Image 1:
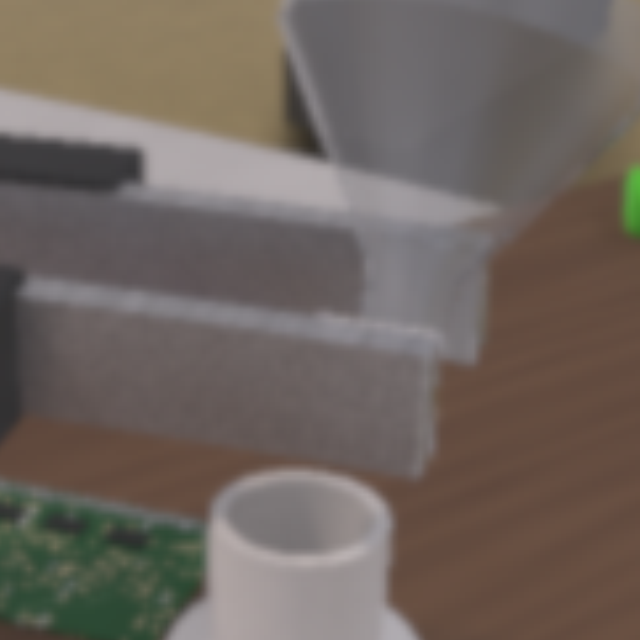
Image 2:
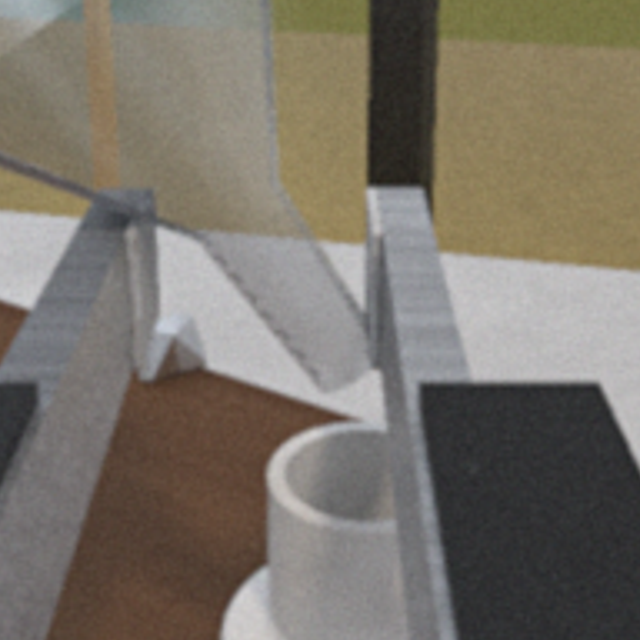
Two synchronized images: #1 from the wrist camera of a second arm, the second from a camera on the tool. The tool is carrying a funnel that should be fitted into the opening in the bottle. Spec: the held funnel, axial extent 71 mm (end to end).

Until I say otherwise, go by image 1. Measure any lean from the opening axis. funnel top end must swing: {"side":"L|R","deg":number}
{"side":"L","deg":10}
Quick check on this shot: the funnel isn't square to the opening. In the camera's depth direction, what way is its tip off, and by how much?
Toward the camera, 33°
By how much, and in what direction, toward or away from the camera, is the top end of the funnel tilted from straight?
33° away from the camera
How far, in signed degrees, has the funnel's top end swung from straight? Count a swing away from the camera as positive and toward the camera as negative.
+33°
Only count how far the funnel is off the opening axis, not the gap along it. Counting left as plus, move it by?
10 mm
